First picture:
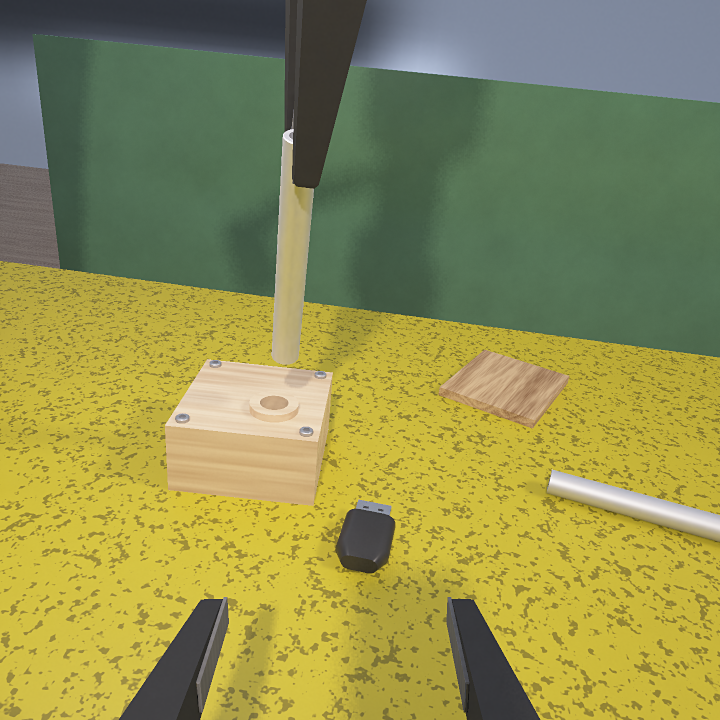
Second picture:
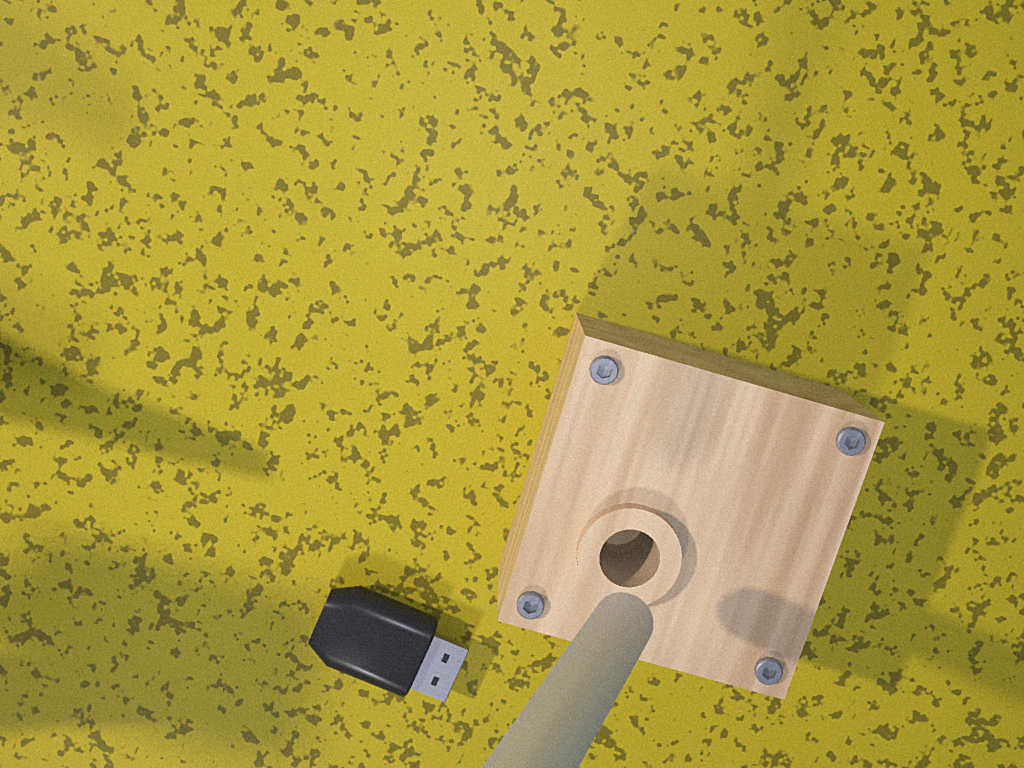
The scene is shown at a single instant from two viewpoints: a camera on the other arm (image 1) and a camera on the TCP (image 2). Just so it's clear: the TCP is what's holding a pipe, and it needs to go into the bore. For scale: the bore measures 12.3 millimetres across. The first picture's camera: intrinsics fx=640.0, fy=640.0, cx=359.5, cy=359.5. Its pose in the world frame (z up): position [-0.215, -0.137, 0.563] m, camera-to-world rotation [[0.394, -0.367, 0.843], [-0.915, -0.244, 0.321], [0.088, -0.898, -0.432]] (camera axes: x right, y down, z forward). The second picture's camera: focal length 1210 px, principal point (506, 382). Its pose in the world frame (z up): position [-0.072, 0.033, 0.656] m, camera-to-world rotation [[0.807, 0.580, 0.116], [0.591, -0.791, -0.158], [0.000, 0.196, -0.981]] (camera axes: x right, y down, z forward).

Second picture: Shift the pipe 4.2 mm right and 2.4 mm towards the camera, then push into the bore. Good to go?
No. Swing the pipe's back end 17° right and 6° away from the camera, pivoting on its tip. Then make that move, and guide it straight in.
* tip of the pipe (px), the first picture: (285, 355)
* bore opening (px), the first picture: (274, 402)
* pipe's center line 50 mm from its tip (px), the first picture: (292, 254)
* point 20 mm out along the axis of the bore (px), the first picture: (275, 361)
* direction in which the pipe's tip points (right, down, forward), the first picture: [-0.13, 0.72, 0.69]
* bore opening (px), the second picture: (629, 558)
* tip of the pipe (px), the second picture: (623, 621)
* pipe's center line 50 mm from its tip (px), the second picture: (547, 742)
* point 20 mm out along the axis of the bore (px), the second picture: (640, 595)
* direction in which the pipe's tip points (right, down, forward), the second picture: [0.31, -0.16, 0.94]
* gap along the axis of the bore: 24.3 mm
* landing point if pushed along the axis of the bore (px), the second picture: (612, 574)
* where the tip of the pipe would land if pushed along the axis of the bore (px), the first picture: (283, 406)
